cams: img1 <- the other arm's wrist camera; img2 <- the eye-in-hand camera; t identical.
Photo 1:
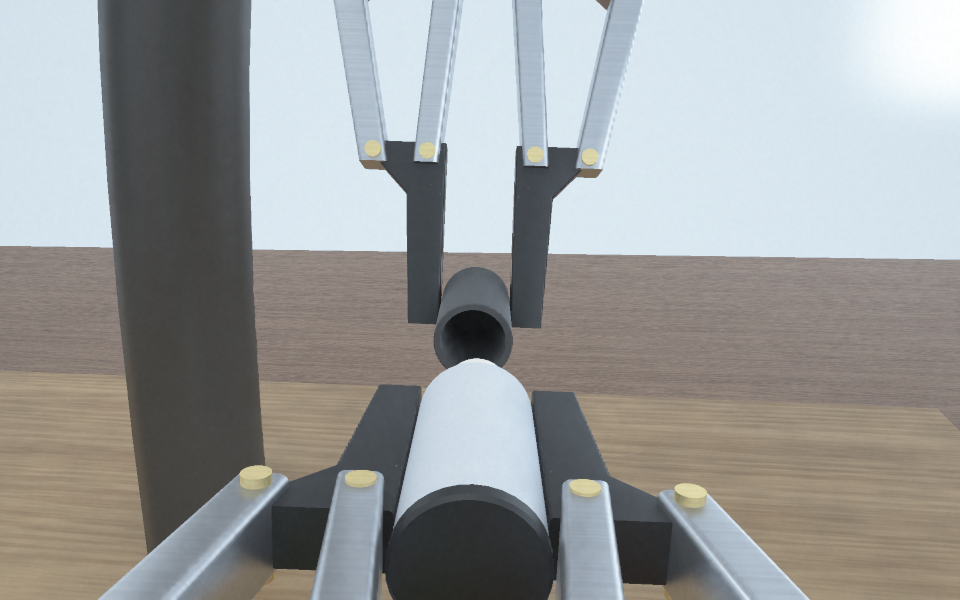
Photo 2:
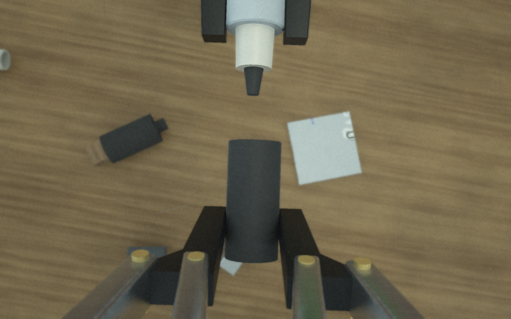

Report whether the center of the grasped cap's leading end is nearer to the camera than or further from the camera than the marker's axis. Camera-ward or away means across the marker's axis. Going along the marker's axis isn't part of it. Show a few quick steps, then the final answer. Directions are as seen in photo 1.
Photo 1: leading end at [473, 341], marker at [477, 373]
Photo 2: leading end at [254, 141], marker at [252, 94]
Let g be the gap along the axis, d the offset away from photo 1's camera, and s the offset to the right in photo 1
s ≈ -1.4 mm
In photo 1 it looks 7.6 mm out along the axis: 0.33 g - 0.94 d - 0.01 s = 7.6
In photo 2 it looks 17.1 mm out along the axis: 0.98 g + 0.18 d = 17.1
Solving: g = 17.8 mm, d = -1.8 mm
=> Nearer
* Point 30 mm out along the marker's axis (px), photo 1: [478, 334]
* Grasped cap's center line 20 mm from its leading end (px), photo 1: [474, 319]
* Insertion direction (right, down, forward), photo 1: [-0.02, 0.24, -0.97]
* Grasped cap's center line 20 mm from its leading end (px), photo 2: [253, 195]
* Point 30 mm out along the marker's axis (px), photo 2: [250, 174]
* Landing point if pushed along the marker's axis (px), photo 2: [256, 94]
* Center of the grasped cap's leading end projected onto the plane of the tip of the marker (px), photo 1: [471, 365]

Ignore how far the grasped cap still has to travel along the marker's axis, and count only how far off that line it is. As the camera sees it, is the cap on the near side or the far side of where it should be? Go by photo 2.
the near side
